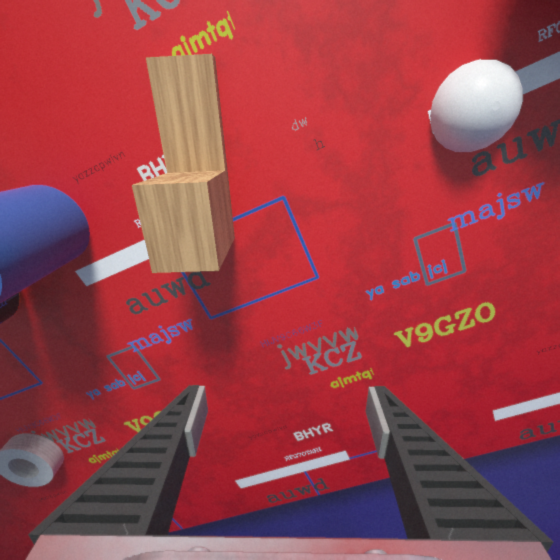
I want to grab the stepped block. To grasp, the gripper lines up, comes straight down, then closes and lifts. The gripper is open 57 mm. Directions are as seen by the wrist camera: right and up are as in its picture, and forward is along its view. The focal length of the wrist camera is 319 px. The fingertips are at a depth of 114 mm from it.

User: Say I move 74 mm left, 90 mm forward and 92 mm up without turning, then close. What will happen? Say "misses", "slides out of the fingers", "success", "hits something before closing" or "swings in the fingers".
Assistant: hits something before closing

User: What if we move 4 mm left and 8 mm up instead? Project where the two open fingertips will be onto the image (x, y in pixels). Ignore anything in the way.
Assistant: (194, 376) and (354, 377)

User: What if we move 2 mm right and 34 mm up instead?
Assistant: (211, 301) and (371, 301)

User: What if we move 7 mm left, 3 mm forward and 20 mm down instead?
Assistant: (188, 449) and (344, 450)

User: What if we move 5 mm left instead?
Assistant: (193, 398) and (353, 399)

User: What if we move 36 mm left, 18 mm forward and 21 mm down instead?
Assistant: (128, 432) and (266, 433)

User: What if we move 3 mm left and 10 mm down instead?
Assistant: (197, 427) and (357, 428)

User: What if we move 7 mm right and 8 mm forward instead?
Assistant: (228, 390) and (378, 390)

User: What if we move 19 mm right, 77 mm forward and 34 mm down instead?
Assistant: (267, 406) and (363, 406)
